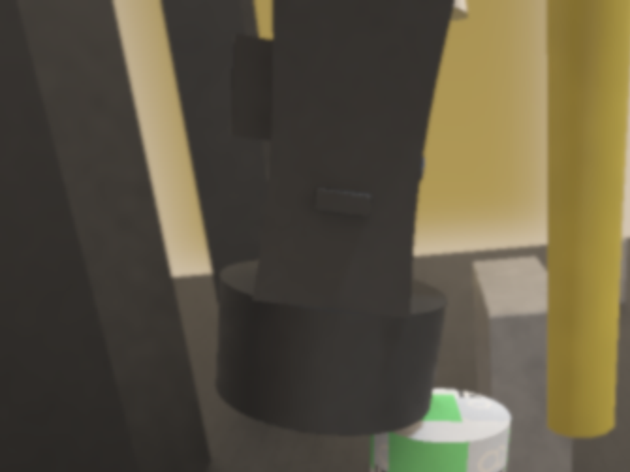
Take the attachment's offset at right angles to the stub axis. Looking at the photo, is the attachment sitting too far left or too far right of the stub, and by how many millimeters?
Too far left, 14 mm
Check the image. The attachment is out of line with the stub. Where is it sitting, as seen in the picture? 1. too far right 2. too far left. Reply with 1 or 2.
2
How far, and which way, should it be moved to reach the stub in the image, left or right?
14 mm right
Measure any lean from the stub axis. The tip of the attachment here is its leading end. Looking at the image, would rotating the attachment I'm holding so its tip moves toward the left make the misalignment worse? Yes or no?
Yes
